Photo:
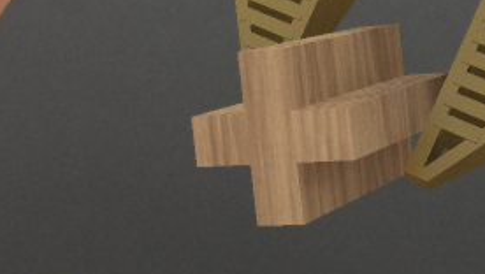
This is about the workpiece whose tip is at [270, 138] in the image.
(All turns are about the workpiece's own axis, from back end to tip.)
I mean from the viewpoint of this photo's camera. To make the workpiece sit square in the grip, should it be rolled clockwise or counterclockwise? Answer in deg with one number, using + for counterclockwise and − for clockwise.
-26
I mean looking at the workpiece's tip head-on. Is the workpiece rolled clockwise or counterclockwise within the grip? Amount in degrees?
26 degrees counterclockwise
